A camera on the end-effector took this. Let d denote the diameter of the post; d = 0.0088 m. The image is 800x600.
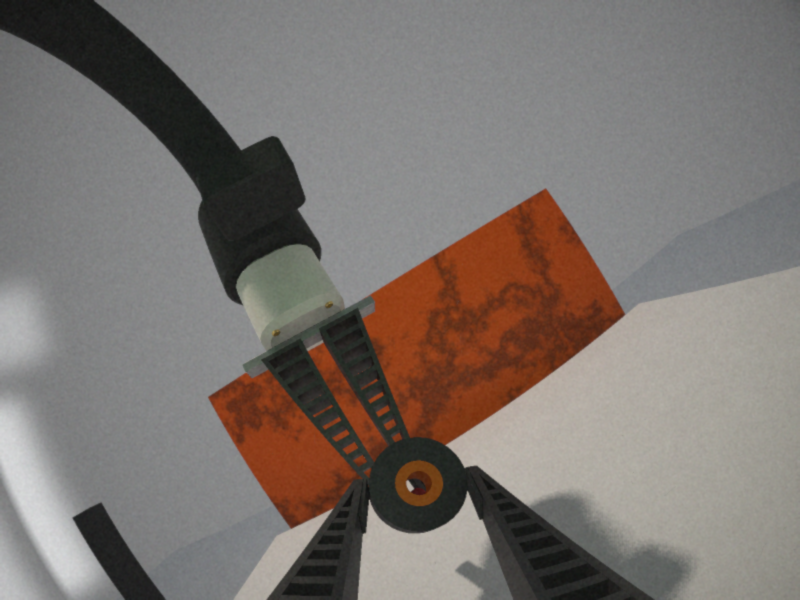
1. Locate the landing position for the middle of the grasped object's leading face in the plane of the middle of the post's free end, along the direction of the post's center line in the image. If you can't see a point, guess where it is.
[414, 490]
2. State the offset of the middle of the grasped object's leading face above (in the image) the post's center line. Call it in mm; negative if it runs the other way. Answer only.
+3.3
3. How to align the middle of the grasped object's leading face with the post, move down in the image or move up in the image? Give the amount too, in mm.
3.3 mm down
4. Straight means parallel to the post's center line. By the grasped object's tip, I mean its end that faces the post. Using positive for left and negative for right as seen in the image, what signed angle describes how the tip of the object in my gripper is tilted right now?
6°
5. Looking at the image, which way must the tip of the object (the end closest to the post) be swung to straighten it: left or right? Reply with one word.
right
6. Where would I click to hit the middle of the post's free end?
[418, 496]
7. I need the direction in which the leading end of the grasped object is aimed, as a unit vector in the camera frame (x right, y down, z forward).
[-0.09, 0.62, 0.78]
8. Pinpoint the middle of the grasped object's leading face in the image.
[414, 489]
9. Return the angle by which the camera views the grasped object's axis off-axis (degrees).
13
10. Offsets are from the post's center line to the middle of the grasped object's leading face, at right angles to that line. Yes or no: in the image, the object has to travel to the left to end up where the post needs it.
No
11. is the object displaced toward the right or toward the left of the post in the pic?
toward the left
